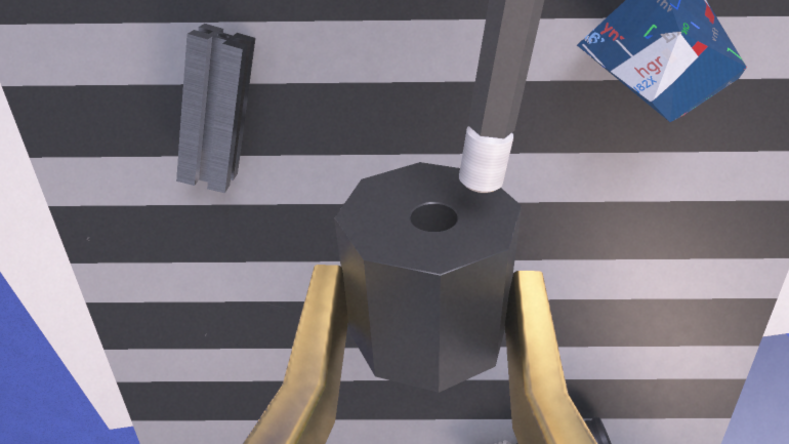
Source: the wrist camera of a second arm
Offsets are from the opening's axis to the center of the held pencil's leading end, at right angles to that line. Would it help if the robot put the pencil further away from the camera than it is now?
Yes
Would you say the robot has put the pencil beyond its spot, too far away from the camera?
No
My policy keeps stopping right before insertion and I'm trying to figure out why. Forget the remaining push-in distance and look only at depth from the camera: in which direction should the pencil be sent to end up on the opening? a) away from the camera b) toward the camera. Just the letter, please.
a
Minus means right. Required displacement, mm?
9 mm
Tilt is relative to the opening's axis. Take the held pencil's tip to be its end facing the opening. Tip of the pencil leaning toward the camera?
Yes
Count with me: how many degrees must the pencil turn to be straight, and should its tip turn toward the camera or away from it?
2 degrees, away from the camera.
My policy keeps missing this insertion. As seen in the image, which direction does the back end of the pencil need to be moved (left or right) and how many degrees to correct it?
Left, 7 degrees
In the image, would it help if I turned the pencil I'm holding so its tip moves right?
Yes
